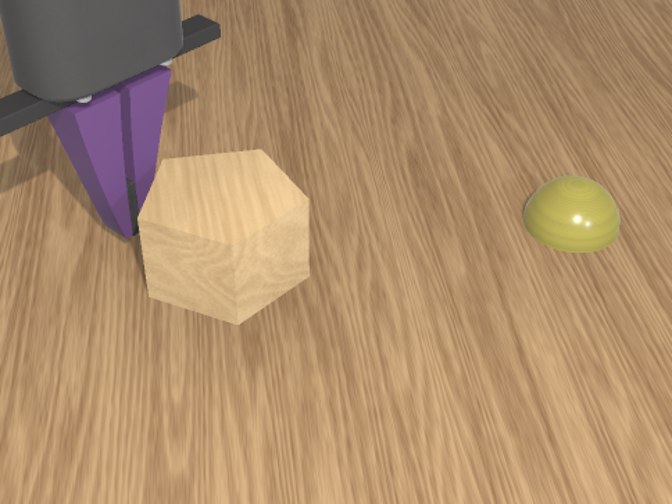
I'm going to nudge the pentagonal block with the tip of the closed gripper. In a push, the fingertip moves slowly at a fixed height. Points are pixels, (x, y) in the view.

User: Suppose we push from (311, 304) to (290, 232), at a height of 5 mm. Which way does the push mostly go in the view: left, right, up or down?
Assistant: up

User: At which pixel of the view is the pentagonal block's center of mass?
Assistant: (224, 232)

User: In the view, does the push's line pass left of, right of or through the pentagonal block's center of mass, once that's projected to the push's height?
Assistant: Right of it

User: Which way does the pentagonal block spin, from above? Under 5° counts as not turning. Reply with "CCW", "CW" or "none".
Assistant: CCW
